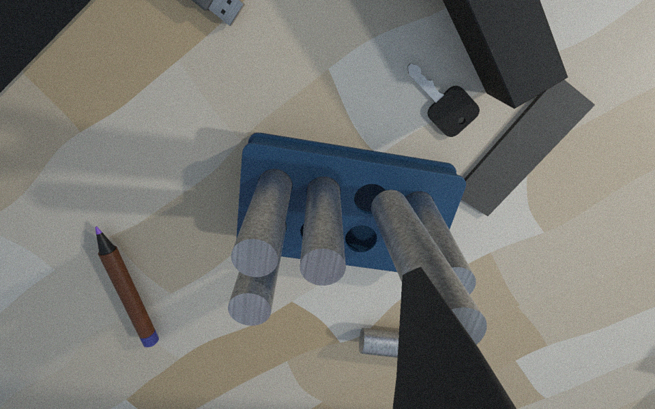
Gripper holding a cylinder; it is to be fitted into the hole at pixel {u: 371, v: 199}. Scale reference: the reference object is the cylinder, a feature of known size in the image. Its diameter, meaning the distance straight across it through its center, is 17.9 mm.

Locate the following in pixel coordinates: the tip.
(389, 206)
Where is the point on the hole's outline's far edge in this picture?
(375, 213)
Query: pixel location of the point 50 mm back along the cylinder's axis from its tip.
(420, 264)
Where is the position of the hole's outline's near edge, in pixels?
(366, 184)
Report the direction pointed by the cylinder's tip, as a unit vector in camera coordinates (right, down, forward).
[-0.09, -0.43, 0.90]
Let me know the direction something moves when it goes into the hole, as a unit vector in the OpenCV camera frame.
[0.00, -0.47, 0.88]
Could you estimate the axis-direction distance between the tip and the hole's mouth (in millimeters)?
22.1 mm
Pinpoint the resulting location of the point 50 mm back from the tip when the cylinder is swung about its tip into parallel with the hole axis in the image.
(408, 269)
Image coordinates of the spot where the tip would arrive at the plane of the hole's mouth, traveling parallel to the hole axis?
(383, 187)
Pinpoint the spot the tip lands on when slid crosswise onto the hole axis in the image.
(375, 219)
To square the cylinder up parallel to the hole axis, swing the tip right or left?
Right
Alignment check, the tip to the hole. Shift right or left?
Left
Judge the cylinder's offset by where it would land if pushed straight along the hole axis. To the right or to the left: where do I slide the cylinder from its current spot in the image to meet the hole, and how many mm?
To the left, 8.0 mm
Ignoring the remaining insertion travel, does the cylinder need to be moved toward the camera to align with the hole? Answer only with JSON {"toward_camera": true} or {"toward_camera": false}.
{"toward_camera": false}
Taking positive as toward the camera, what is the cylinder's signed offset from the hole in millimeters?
+5.1 mm
